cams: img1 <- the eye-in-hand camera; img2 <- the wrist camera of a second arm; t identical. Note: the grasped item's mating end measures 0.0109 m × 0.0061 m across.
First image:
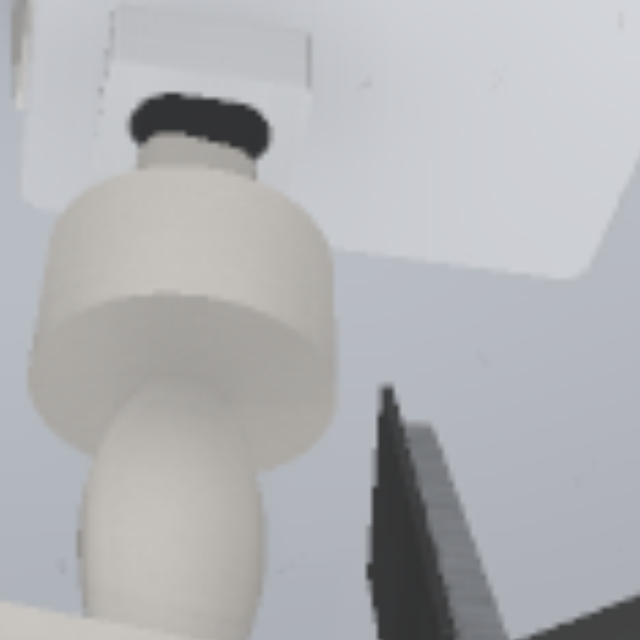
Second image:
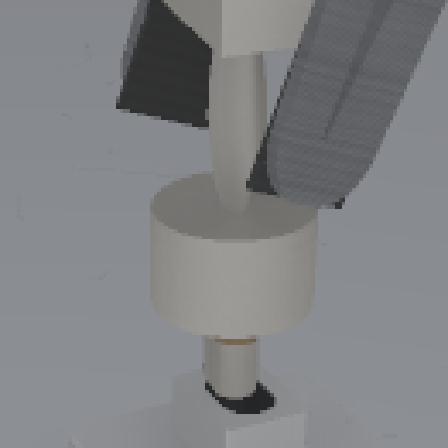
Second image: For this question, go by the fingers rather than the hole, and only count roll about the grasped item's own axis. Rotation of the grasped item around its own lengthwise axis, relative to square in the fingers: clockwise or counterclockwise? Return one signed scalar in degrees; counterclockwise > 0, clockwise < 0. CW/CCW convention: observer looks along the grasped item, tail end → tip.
-15
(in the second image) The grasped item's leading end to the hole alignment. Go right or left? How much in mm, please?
right, 1.5 mm
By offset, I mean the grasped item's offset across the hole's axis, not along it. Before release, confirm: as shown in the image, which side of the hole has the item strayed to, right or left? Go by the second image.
Left
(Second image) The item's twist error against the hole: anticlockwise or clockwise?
The twist error is clockwise.
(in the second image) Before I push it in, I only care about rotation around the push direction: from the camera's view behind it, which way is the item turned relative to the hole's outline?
Clockwise
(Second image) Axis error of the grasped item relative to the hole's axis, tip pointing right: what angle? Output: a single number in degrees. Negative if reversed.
0
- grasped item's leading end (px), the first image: (197, 163)
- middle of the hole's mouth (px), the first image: (200, 131)
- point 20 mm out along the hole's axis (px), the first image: (191, 298)
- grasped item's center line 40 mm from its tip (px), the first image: (171, 556)
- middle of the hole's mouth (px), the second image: (239, 392)
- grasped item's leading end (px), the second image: (229, 381)
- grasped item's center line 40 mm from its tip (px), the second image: (237, 97)
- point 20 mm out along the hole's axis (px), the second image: (244, 260)
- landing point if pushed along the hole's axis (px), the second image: (229, 395)
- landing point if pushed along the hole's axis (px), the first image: (198, 145)
